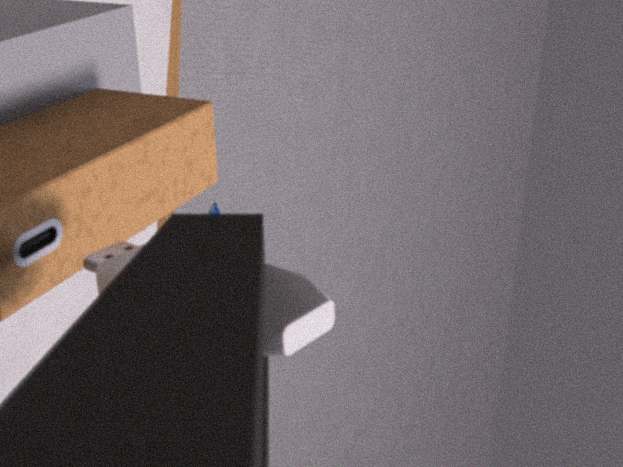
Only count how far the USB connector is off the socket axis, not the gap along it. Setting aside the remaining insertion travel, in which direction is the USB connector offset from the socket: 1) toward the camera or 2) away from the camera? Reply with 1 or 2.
2
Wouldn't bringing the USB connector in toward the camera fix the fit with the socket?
Yes
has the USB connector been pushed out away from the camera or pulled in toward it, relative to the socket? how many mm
pushed out away from the camera, 2.2 mm
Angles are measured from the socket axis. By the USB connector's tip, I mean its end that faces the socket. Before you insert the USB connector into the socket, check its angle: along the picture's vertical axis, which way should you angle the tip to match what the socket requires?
Down
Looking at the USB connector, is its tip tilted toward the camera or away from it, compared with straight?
away
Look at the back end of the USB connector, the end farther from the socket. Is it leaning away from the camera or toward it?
Toward it
